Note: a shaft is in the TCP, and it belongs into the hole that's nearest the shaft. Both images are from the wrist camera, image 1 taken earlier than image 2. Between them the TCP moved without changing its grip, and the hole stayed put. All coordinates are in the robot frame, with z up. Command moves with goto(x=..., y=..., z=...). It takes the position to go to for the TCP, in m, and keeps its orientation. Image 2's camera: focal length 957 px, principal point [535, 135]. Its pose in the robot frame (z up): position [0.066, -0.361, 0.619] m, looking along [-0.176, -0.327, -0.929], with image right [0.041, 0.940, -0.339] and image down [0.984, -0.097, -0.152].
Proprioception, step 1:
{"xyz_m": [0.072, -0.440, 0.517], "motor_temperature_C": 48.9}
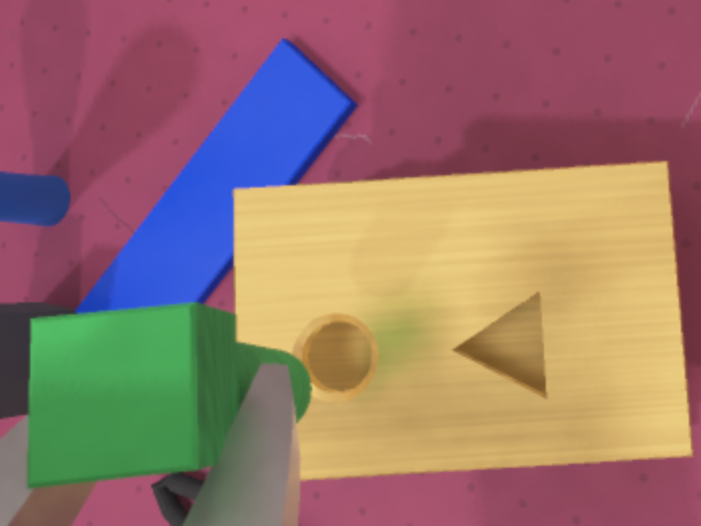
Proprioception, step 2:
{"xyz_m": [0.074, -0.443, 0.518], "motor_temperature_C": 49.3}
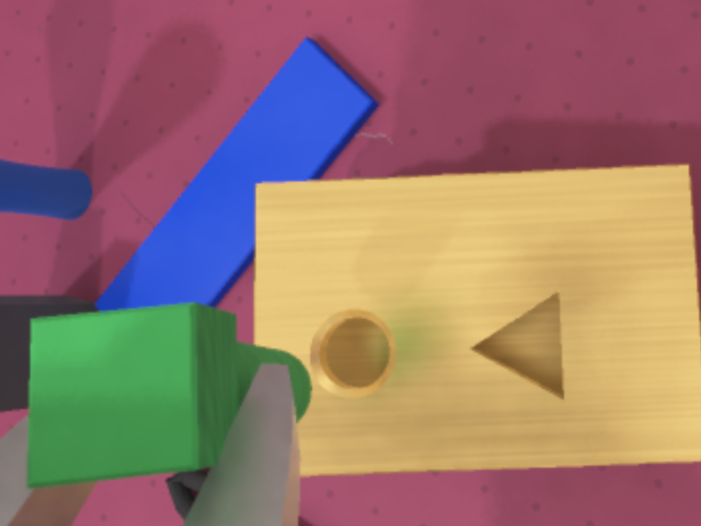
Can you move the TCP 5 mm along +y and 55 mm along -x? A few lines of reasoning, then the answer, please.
Now at [0.074, -0.443, 0.518]
Move by [-0.055, 0.005, 0.000]
x: 0.074 - 0.055 = 0.019
y: -0.443 + 0.005 = -0.438
z: 0.518 + 0.000 = 0.518
=> goto(x=0.019, y=-0.438, z=0.518)
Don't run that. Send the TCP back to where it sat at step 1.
goto(x=0.072, y=-0.440, z=0.517)
